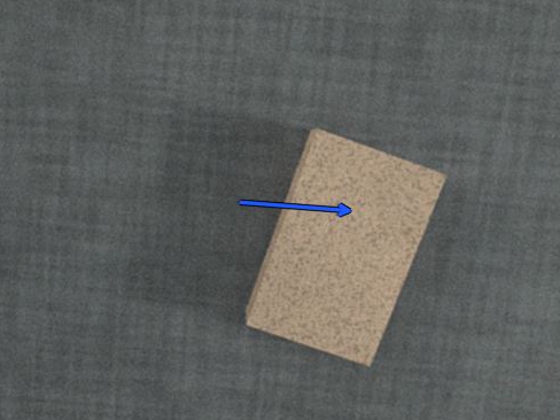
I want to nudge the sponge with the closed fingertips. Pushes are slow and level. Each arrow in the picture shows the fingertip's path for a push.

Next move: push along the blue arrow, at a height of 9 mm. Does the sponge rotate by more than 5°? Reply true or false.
true
